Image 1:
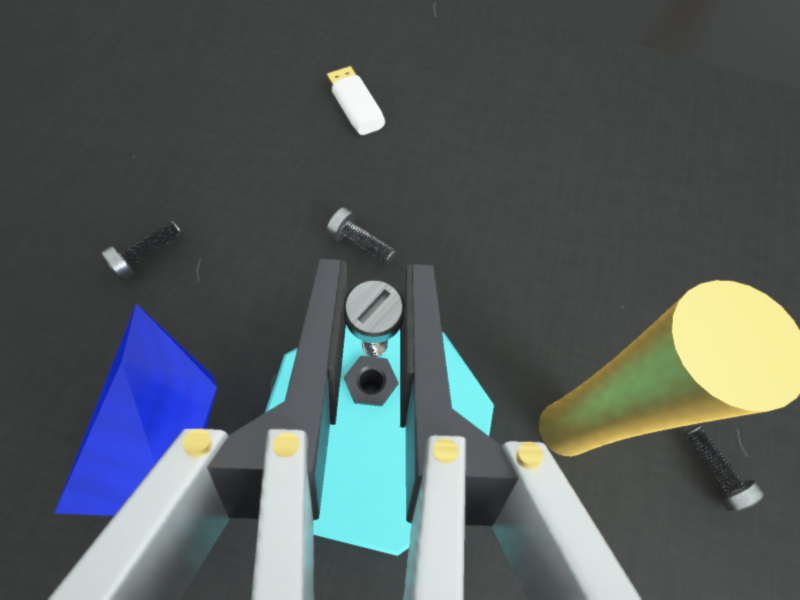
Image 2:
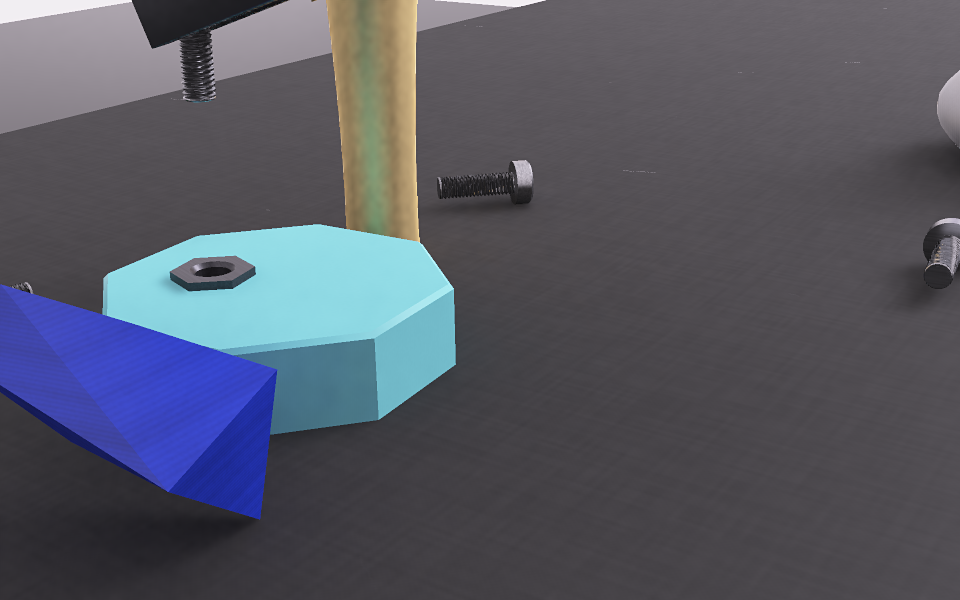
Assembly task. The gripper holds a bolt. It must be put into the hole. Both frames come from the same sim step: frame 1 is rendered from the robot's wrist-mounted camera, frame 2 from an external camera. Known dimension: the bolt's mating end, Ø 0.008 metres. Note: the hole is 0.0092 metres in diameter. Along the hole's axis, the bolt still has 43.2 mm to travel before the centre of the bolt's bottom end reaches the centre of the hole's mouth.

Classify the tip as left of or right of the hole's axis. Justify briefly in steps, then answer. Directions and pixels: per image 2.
Tip at [199, 98], hole at [212, 268]
Gap along the axis ≈ 43.2 mm
Pushed straight in, it lands at [216, 268]
Its miss has a component of 4.3 px right
Scale that way ≈ 4.06 px/mm
Offset = 4.3 / 4.06 = 1.1 mm
Answer: Right

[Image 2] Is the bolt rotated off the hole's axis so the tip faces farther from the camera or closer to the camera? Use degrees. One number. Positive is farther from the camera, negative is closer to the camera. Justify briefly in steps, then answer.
Tip at [199, 98]
10 mm back along its center line: [196, 56]
If it were straight, that would be at [195, 56]
The difference has a component of 0.3 px closer to the camera
At about 0.76 px/mm, that's 0.3 / 0.76 = 0.4 mm
Its tail end leans asin(0.4 / 10) = 2° that way, so its tip points farther from the camera
Answer: 2

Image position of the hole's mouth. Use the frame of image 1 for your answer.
[371, 379]

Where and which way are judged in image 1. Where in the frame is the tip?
[374, 345]

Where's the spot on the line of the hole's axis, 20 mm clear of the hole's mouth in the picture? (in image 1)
[371, 364]

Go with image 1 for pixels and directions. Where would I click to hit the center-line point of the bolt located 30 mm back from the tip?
[374, 309]

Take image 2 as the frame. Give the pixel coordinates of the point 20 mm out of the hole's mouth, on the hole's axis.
[204, 192]

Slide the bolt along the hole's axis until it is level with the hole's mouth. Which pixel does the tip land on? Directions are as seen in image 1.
[372, 382]

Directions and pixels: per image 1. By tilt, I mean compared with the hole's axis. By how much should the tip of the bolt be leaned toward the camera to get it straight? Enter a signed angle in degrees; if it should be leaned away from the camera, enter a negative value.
2°

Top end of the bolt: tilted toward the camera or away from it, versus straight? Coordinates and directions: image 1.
Toward

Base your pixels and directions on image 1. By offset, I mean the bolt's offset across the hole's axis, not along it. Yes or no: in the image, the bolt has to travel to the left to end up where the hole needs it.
Yes
